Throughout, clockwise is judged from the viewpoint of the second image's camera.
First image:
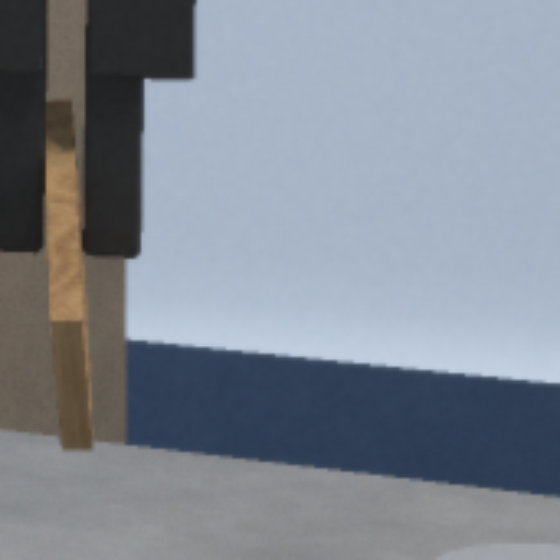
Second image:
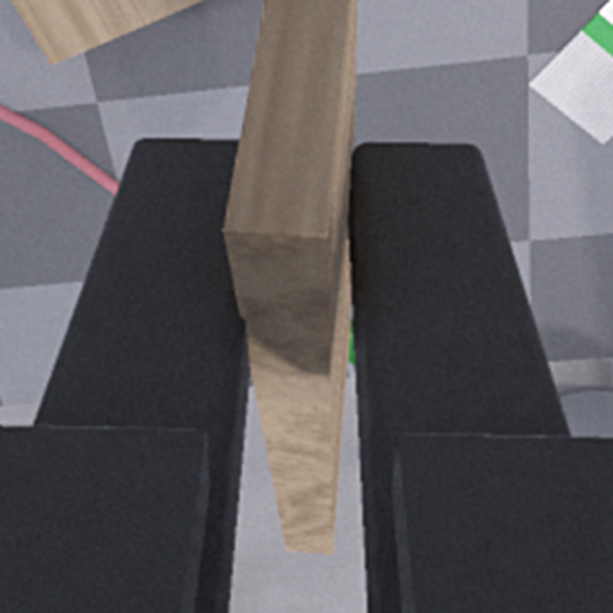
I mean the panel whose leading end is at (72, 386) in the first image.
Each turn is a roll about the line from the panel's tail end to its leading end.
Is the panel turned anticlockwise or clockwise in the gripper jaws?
Clockwise

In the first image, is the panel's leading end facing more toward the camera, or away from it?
Toward

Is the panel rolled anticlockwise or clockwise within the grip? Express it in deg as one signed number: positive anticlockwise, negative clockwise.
-5
